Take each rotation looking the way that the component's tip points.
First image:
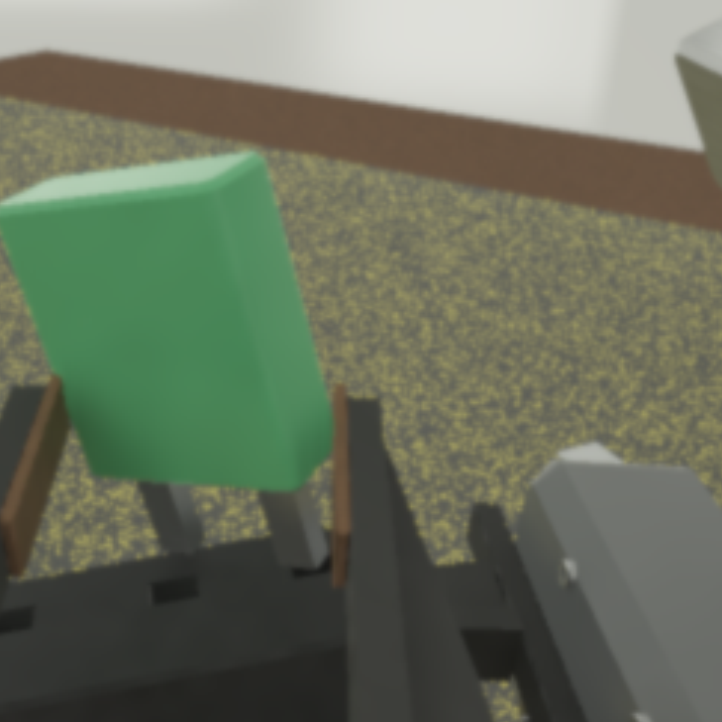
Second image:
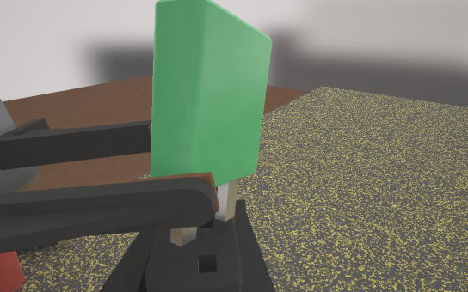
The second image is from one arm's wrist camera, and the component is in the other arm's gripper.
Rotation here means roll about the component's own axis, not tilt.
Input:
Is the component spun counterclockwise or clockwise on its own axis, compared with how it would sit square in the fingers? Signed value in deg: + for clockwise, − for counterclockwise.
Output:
27.9
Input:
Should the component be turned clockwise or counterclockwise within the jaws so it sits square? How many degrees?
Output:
counterclockwise, 27.9°
